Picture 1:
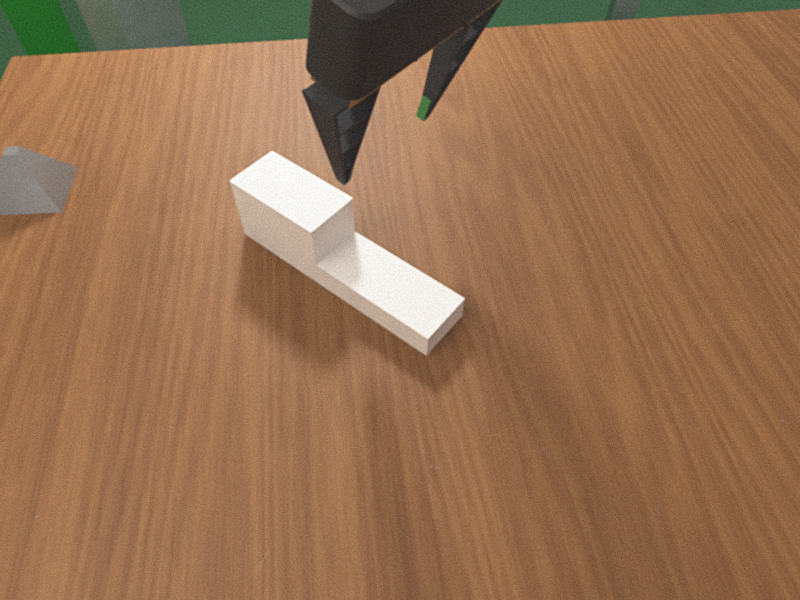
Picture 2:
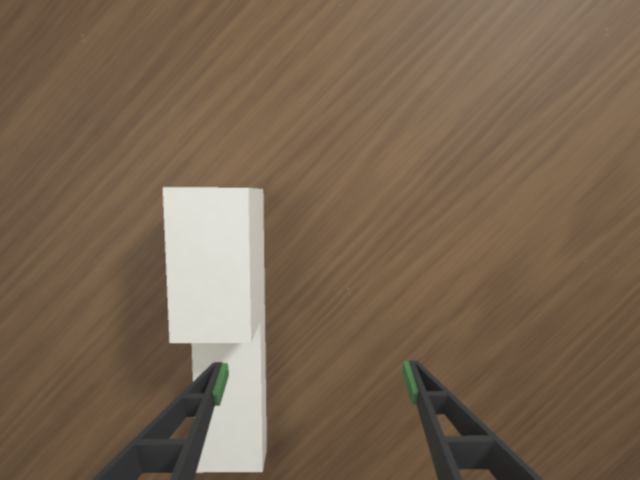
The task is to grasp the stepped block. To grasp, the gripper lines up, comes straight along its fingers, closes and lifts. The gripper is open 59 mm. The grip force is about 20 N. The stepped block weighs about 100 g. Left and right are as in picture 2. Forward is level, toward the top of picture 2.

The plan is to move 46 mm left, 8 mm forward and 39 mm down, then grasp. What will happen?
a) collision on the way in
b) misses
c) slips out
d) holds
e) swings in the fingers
d

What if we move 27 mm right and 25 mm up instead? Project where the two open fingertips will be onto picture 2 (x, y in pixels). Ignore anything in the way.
(307, 408) and (520, 406)
